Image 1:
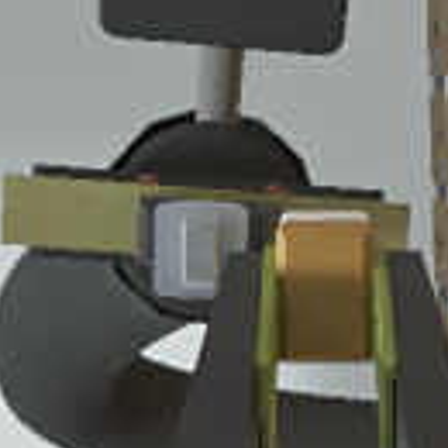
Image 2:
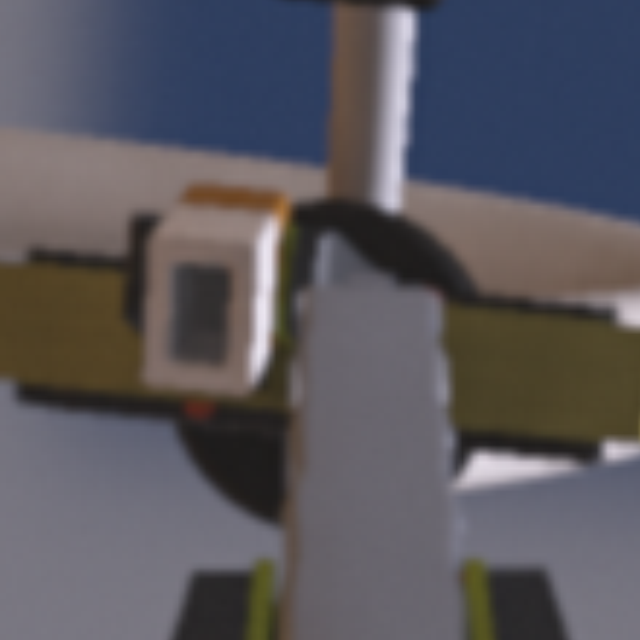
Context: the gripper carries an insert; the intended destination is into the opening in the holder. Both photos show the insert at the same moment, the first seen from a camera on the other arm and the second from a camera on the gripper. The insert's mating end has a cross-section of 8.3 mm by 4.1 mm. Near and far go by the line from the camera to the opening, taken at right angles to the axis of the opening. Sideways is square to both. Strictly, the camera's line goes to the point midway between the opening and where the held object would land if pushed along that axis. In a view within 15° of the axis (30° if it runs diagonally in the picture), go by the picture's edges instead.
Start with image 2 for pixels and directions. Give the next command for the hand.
Swing the insert's tail end 5.5° left, pivoting on its tip. Twist it 2.5° clockwise, as seen from its tail end. Move the insert 13.7 mm left and 6.8 mm farther from the camera. Then slide it straight in.

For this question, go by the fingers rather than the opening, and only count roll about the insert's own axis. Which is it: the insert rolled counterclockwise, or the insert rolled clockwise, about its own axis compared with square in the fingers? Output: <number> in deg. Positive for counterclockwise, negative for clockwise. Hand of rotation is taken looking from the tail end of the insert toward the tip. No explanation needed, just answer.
-2.5
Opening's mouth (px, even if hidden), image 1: (325,270)
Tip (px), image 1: (199,254)
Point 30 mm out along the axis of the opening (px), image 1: (324,246)
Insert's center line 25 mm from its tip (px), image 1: (201,247)
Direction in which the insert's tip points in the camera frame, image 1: [0.13, 0.09, -0.99]
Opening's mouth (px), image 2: (201,315)
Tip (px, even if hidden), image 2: (367,312)
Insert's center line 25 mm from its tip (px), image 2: (368,411)
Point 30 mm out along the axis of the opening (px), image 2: (145,414)
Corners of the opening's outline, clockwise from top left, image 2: (174,262), (232,268), (226,368), (170,362)
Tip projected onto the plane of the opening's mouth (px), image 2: (367,310)
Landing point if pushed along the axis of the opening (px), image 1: (199,255)

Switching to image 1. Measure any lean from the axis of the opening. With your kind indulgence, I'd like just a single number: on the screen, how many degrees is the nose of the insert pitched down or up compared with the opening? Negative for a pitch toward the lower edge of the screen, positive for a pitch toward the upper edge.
+3.3°

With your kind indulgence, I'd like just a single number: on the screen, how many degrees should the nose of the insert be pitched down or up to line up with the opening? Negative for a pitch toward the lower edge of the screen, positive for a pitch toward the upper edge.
-3.3°

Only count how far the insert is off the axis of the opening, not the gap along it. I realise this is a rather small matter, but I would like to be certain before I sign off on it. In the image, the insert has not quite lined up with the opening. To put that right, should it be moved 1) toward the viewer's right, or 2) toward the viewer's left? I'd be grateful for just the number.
1

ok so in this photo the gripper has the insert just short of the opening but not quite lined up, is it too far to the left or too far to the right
too far to the left
